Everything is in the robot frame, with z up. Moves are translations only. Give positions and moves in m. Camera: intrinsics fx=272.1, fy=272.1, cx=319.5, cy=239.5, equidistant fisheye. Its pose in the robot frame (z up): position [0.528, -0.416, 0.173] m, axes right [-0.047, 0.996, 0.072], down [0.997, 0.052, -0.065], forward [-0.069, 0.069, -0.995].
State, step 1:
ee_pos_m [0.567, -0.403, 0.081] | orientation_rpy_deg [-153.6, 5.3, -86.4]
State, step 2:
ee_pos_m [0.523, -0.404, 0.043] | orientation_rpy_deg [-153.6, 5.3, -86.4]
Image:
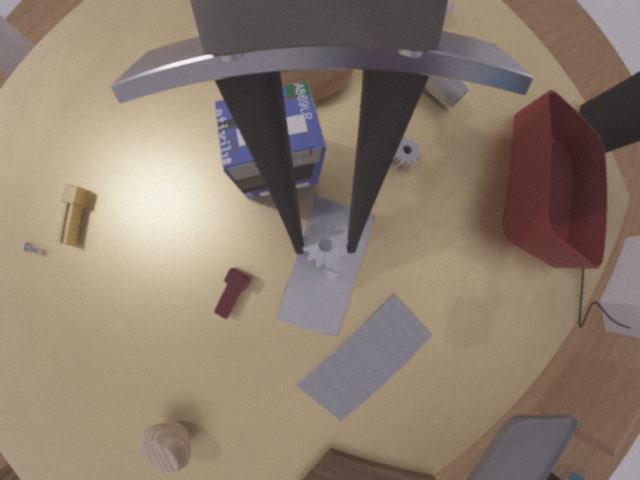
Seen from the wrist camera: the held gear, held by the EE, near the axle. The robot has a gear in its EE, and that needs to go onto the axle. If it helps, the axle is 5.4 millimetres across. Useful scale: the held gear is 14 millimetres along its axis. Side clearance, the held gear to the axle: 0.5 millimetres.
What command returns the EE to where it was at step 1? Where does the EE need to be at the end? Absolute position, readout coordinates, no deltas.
[0.567, -0.403, 0.081]
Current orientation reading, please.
[-153.6, 5.3, -86.4]
